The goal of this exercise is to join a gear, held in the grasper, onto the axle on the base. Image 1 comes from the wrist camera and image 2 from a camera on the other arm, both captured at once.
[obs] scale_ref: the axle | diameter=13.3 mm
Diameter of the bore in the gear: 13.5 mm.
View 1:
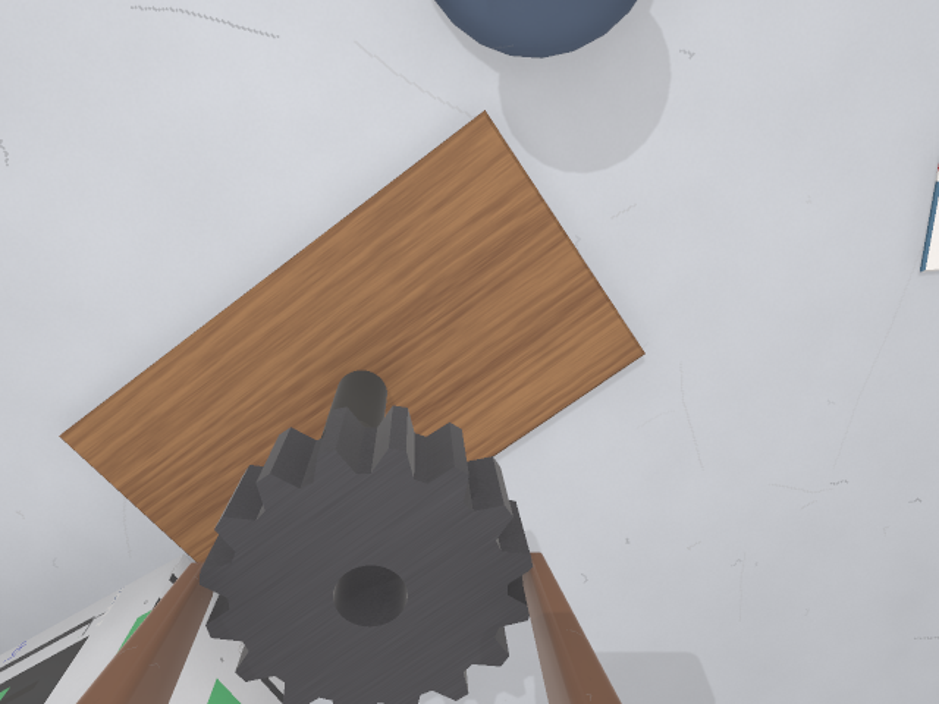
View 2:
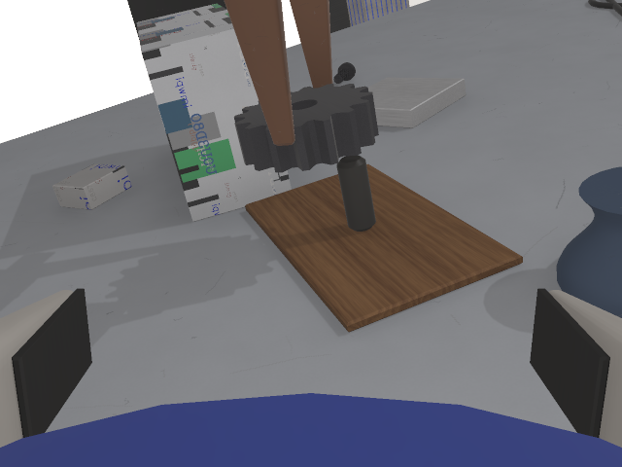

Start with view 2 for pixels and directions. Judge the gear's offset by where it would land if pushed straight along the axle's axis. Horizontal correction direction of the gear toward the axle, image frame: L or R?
R

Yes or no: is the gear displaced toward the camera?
Yes
